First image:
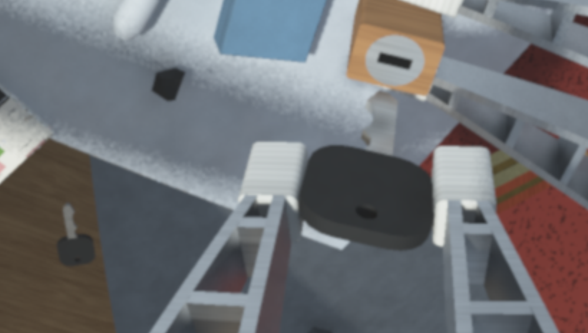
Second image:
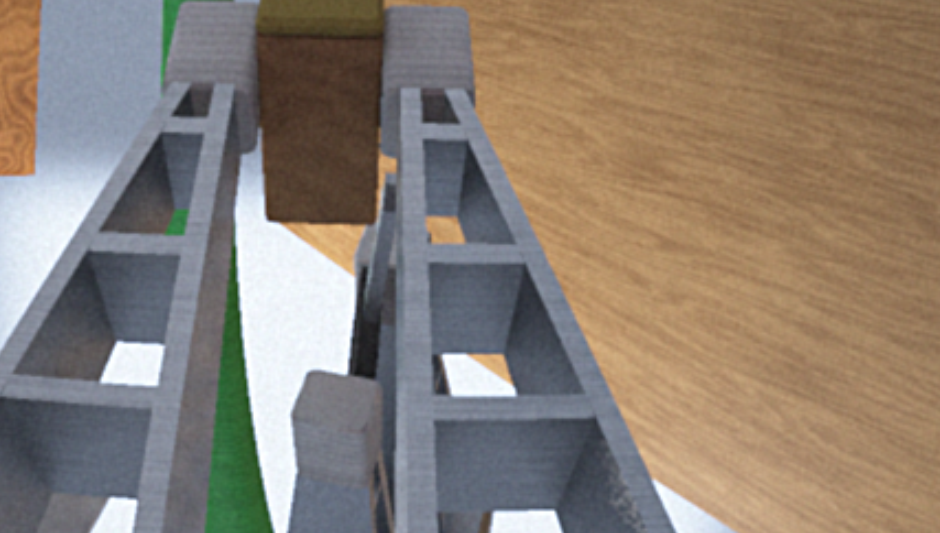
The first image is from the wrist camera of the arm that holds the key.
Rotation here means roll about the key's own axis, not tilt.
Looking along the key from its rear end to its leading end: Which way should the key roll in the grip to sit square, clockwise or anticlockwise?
Anticlockwise
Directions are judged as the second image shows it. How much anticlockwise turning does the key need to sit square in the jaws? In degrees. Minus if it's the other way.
-13
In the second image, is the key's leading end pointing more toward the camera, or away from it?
Toward
